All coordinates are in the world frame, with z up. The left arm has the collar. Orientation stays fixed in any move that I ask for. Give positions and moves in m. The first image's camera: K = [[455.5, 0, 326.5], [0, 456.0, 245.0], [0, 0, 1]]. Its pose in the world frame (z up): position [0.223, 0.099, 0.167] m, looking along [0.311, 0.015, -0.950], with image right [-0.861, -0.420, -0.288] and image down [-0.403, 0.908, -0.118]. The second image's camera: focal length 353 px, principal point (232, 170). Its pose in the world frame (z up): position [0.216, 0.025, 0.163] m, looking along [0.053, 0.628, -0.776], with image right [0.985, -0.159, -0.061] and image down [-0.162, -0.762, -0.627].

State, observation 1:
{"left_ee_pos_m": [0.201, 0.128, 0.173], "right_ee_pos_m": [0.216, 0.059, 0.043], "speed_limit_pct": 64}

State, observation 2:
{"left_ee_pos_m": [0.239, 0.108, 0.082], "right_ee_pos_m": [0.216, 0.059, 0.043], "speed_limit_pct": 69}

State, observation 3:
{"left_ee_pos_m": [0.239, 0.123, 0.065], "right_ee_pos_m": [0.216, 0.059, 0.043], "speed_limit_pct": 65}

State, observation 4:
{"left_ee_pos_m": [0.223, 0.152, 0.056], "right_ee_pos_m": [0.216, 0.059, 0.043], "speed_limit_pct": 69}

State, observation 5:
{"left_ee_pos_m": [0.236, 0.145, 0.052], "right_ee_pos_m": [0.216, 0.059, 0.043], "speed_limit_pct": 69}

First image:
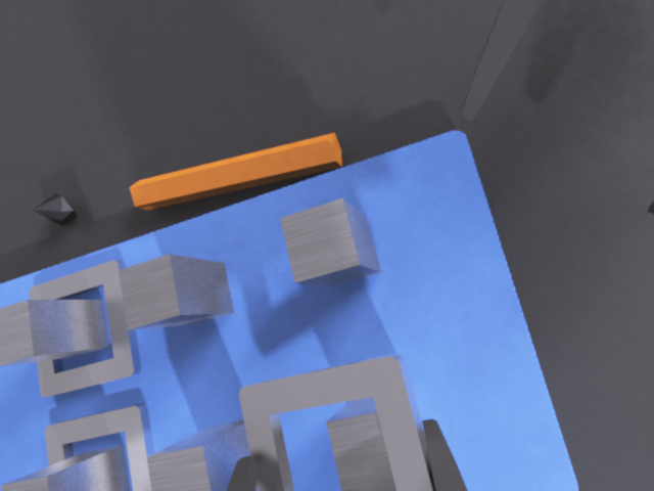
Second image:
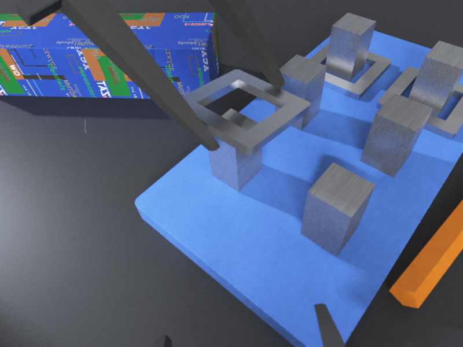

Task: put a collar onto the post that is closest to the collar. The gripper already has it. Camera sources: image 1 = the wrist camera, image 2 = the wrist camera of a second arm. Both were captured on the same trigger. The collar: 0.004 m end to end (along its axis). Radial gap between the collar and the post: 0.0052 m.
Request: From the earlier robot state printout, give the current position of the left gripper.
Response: [0.236, 0.145, 0.052]

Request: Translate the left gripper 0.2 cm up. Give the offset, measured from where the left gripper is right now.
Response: [0.000, 0.000, 0.002]

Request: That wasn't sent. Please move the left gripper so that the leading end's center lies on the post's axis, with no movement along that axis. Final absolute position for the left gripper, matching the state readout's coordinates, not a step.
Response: [0.231, 0.141, 0.052]
